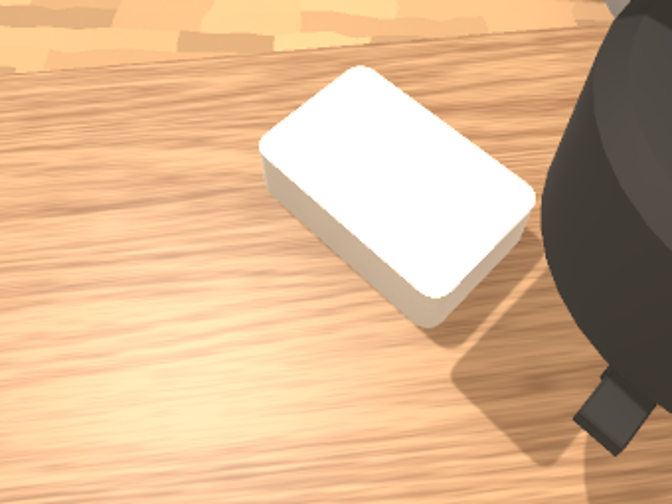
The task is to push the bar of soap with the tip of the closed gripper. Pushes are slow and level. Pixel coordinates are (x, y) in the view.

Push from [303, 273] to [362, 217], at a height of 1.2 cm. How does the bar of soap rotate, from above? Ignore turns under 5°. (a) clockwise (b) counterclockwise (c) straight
c
